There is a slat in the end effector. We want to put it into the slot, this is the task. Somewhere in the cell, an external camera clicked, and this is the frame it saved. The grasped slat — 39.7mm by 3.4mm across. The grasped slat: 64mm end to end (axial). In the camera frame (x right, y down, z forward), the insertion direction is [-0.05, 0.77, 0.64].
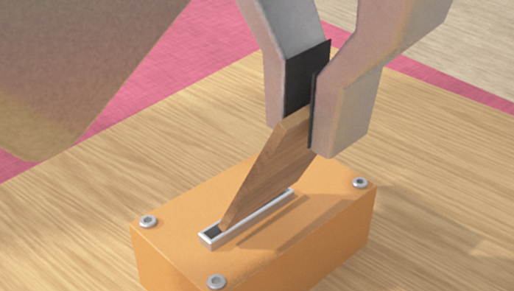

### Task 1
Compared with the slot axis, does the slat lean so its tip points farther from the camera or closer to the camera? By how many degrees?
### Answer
farther, 19°

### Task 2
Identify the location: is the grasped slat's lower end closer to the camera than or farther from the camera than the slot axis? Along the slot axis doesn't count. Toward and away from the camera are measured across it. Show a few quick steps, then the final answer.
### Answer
Tip at (259, 202), slot at (248, 210)
Gap along the axis ≈ 8.0 mm
Pushed straight in, it lands at (259, 218)
Its miss has a component of 7.8 px closer to the camera
Scale that way ≈ 1.77 px/mm
Offset = 7.8 / 1.77 = 4.4 mm
=> closer

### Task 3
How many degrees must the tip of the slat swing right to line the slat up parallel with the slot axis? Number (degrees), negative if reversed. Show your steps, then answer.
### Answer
Tip at (259, 202)
30 mm back along its center line: (287, 161)
If it were straight, that would be at (259, 137)
The difference has a component of 26.8 px right
At about 2.96 px/mm, that's 26.8 / 2.96 = 9.1 mm
Its upper end leans asin(9.1 / 30) = 18° that way, so its tip points left
=> 18

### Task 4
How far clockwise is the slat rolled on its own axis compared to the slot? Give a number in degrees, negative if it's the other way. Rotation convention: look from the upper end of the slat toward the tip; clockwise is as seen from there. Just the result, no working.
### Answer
-3
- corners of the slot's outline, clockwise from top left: (202, 232), (281, 184), (290, 190), (211, 239)
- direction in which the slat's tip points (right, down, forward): [-0.37, 0.50, 0.79]
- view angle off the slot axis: 47°
